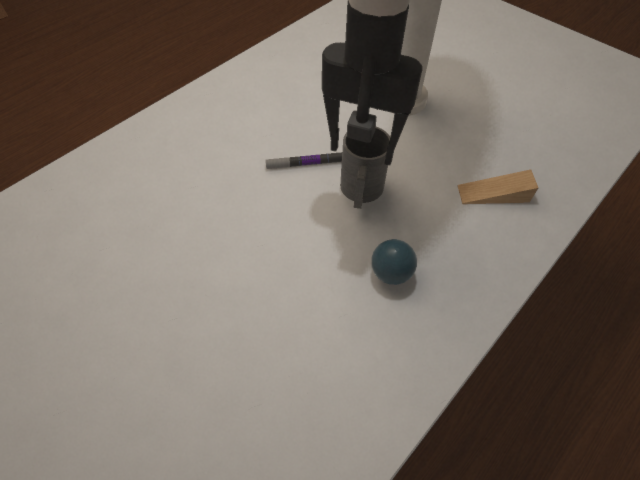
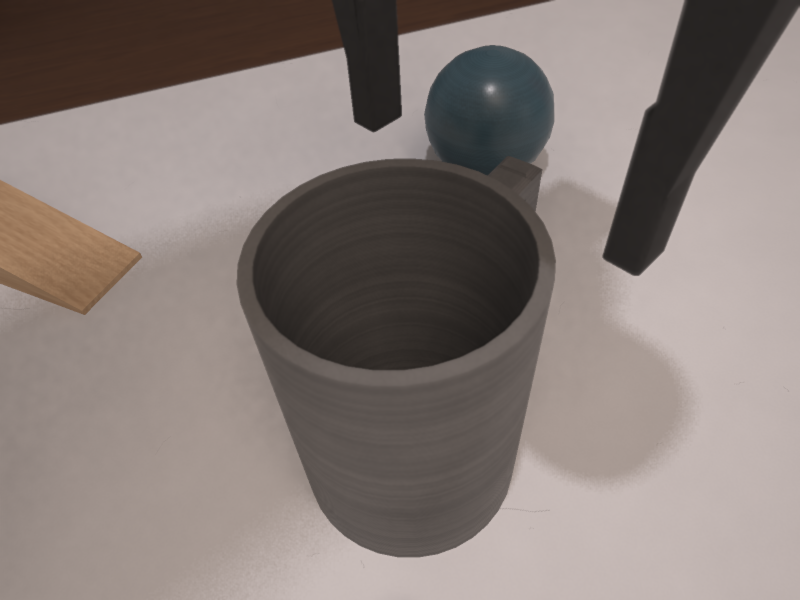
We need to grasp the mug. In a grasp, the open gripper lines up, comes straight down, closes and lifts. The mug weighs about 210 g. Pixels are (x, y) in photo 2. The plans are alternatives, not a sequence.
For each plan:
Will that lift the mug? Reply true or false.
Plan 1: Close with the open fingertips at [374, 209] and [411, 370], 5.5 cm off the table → true
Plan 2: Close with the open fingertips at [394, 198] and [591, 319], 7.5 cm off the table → true
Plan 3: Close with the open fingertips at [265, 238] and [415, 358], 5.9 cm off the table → true
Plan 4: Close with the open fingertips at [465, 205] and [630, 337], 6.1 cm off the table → true
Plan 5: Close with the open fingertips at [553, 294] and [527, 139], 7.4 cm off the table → false
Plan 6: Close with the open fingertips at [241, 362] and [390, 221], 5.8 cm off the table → false
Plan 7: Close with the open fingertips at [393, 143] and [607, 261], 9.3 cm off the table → false
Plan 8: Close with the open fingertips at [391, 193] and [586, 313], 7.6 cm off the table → true
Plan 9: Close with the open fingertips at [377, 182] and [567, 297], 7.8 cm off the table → true
